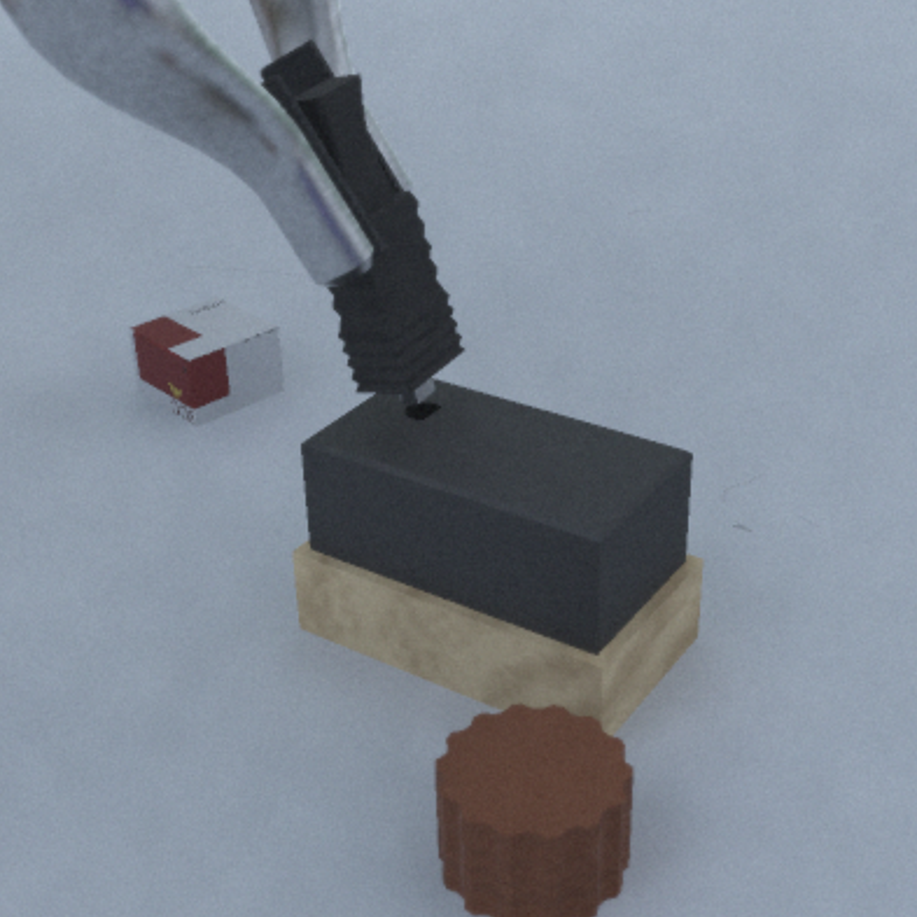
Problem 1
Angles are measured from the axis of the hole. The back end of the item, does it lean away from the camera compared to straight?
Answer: Yes

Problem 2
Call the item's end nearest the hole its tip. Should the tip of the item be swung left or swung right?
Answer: It should be swung left.

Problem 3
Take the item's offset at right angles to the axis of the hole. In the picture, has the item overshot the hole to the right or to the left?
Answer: It has overshot to the left.

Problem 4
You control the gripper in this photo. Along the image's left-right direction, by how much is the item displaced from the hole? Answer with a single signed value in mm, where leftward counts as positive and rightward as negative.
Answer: +1 mm
